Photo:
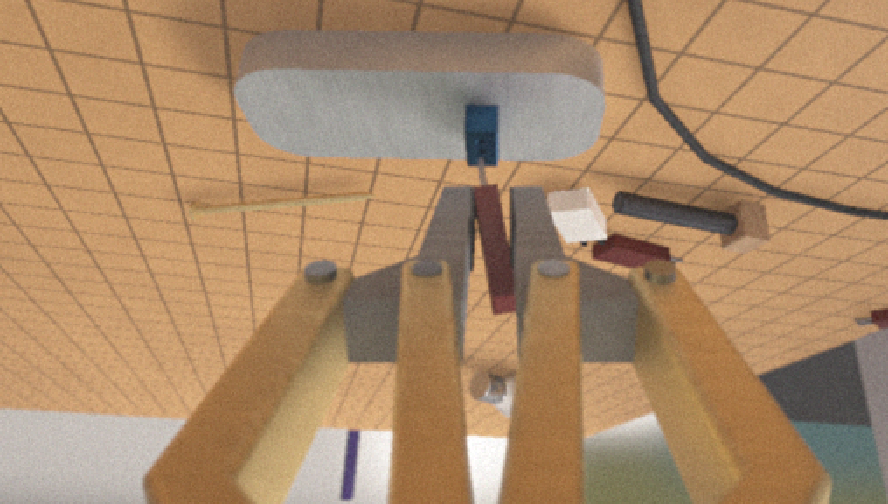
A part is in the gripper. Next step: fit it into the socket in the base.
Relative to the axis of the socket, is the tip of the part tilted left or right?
Left
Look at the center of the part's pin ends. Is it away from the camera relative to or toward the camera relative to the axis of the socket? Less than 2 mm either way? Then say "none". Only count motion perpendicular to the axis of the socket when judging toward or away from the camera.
Away
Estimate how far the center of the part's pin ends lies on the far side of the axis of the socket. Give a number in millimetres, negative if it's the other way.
4
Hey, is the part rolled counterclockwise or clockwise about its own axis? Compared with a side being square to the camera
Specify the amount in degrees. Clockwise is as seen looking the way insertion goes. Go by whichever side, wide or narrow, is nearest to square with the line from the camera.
Clockwise, 3°
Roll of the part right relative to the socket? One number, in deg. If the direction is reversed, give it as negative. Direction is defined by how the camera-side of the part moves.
0
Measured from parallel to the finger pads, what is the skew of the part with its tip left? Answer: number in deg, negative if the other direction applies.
9
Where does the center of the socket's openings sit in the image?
(481, 151)
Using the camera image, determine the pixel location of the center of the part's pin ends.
(480, 168)
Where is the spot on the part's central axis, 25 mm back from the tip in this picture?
(501, 288)
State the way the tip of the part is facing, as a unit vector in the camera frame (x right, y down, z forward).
[-0.16, -0.88, 0.45]
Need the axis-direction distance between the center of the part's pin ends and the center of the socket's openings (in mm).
1 mm
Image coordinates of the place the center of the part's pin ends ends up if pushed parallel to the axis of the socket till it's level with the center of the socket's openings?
(481, 161)
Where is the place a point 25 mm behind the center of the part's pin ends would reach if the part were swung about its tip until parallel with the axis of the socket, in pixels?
(476, 289)
